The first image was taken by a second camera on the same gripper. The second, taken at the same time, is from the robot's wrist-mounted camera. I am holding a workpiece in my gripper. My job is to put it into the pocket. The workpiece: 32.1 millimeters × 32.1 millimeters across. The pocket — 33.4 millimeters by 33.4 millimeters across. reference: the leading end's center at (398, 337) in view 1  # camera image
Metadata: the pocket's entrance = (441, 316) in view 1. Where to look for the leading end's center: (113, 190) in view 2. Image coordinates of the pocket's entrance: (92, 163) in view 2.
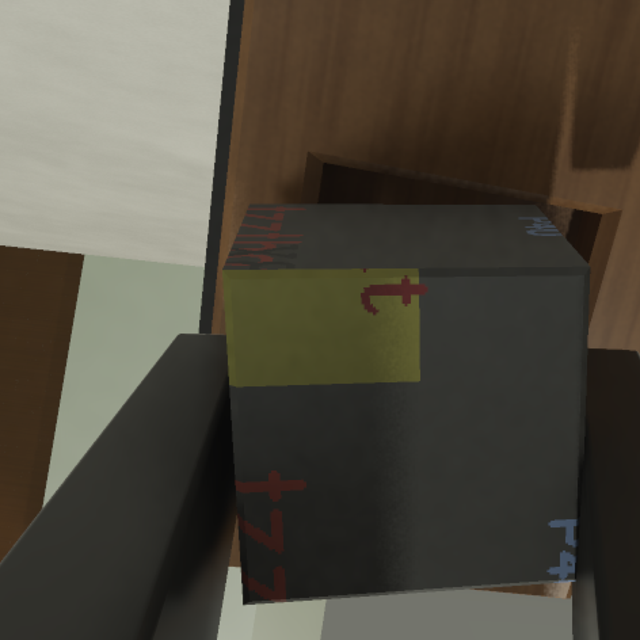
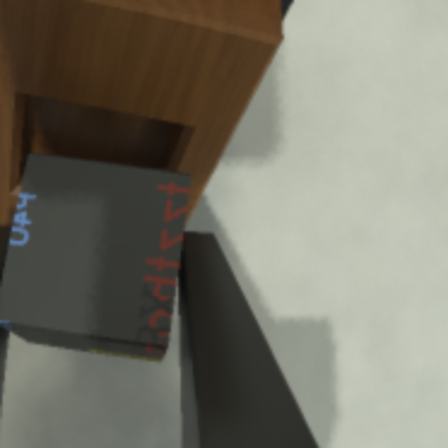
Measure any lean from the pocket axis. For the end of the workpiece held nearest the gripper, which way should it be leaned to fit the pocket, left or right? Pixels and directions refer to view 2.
right

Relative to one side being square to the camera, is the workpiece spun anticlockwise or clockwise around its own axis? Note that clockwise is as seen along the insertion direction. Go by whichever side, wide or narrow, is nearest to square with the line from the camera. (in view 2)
anticlockwise

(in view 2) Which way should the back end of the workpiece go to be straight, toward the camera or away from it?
Toward the camera, by 15°.

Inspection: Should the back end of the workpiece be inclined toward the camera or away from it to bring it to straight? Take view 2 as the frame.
The back end should be inclined 15° toward the camera.

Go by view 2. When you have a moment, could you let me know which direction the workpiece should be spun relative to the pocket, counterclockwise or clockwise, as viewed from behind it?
Clockwise

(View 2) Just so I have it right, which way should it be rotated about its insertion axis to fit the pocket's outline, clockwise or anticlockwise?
Clockwise

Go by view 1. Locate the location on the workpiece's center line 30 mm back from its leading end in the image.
(412, 424)

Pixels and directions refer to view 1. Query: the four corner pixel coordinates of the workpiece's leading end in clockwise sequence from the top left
(256, 208), (529, 209), (524, 452), (270, 463)

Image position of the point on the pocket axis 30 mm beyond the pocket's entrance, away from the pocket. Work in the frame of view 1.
(446, 462)

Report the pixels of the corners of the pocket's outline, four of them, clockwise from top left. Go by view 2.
(23, 99), (185, 130), (150, 215), (16, 191)

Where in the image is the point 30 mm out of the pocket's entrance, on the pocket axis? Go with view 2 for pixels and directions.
(74, 284)

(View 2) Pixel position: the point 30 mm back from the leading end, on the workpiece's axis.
(90, 326)

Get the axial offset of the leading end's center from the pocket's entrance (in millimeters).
6.3 mm

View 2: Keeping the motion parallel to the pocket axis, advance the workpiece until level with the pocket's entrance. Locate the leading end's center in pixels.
(116, 167)

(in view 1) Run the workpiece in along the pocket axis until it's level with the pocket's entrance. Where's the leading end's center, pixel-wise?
(399, 311)

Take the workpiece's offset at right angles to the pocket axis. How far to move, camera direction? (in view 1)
0.7 mm away from the camera.
